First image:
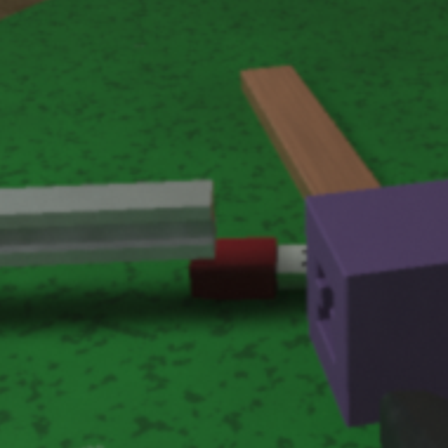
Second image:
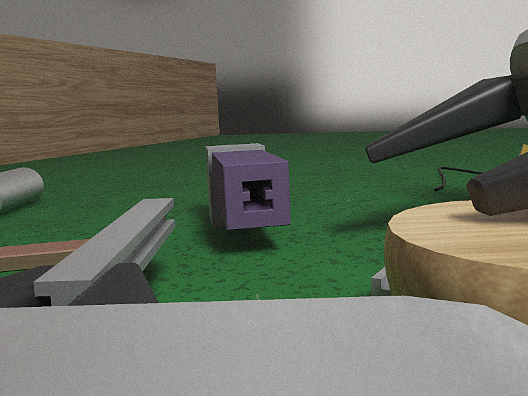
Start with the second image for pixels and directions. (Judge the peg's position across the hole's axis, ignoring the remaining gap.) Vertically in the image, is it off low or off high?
Low
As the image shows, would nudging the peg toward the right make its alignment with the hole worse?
No
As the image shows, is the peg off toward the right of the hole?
No
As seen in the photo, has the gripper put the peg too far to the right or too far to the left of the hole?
It has put it too far to the left.
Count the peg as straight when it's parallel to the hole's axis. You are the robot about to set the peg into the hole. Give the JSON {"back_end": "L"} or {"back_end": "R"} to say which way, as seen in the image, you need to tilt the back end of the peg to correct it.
{"back_end": "R"}
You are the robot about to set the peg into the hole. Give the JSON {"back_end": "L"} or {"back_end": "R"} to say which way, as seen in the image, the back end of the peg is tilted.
{"back_end": "L"}
